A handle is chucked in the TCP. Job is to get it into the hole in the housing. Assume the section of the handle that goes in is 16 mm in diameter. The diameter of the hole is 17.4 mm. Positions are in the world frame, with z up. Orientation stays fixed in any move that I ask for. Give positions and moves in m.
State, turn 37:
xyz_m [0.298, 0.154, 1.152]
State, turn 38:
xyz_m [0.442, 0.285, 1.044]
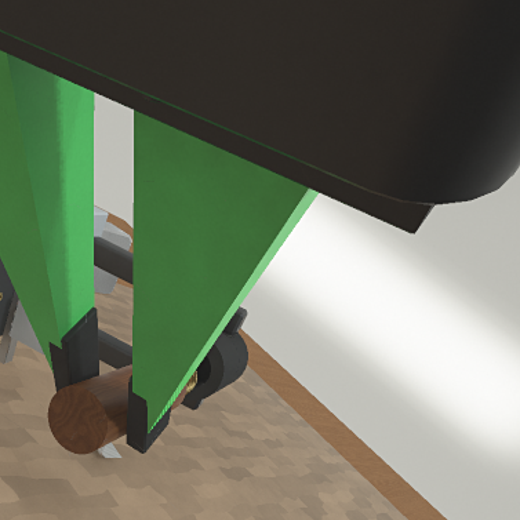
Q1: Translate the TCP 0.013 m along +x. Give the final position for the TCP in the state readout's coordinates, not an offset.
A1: [0.455, 0.285, 1.044]
